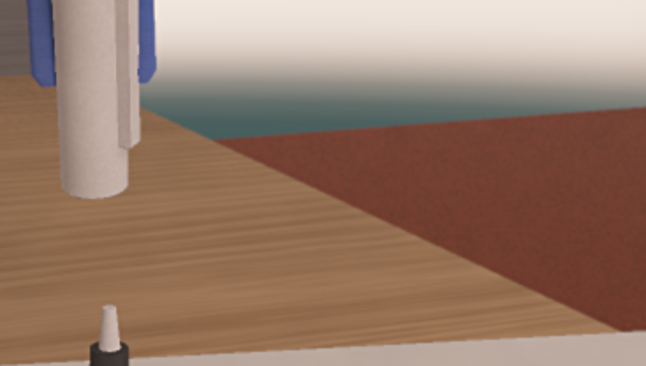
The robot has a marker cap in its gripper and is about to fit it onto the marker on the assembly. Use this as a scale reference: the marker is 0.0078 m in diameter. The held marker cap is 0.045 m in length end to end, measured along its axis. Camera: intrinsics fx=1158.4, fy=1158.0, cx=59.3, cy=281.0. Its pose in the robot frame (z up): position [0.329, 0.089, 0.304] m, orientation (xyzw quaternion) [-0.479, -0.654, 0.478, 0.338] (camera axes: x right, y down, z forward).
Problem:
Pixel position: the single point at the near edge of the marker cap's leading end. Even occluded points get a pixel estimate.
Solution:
(94, 199)
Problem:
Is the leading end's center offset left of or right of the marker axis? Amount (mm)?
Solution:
3 mm left
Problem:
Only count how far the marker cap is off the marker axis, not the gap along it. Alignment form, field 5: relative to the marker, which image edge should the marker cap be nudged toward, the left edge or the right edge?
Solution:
Right edge
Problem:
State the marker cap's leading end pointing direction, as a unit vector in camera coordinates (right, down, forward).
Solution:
[0.05, 0.87, 0.50]
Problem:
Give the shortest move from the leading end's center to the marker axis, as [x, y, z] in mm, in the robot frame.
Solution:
[12.4, 6.3, 0.0]
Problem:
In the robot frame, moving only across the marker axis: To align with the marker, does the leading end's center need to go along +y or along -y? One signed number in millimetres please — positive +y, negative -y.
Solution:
6
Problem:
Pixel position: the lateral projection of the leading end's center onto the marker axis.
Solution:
(108, 204)
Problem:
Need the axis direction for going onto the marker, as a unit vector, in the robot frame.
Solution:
[0.00, 0.00, -1.00]
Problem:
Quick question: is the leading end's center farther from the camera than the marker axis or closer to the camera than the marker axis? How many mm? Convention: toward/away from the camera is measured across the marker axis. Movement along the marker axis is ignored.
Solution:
14 mm farther
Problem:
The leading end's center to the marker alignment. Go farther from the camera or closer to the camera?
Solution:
closer
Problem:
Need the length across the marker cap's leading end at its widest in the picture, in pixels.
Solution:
66
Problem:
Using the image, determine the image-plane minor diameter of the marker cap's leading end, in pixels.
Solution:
28
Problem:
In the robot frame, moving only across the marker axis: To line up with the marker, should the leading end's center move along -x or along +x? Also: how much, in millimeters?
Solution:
12 mm +x
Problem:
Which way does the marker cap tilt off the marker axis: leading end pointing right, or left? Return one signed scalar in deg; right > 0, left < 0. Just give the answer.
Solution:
1
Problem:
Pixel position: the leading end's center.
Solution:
(94, 185)
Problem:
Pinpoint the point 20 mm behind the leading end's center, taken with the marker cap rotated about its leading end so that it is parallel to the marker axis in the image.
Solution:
(93, 75)
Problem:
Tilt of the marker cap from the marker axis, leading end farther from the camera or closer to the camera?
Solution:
farther
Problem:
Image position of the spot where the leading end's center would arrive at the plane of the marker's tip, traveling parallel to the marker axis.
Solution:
(95, 283)
